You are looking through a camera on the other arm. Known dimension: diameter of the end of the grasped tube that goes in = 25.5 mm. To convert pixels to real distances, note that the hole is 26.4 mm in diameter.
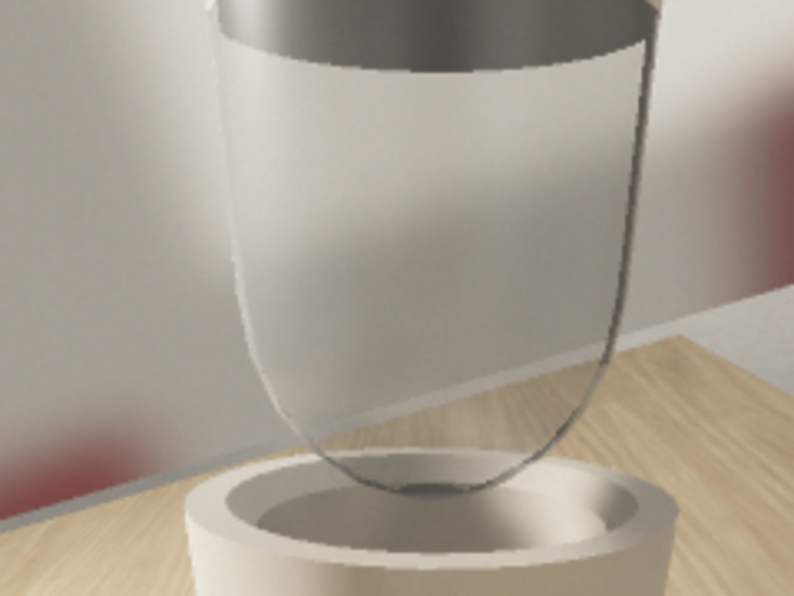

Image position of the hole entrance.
[431, 493]
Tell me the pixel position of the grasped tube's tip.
[430, 491]
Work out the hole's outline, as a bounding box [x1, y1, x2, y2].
[254, 458, 609, 544]
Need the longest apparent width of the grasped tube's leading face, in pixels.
67 px
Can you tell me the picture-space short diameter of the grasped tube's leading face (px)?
16 px
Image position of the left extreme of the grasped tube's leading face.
[396, 491]
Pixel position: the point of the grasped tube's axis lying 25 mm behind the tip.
[434, 47]
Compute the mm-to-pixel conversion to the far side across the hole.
3.2
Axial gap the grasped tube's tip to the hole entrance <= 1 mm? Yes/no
Yes
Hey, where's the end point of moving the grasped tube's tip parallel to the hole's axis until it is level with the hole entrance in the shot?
[430, 493]
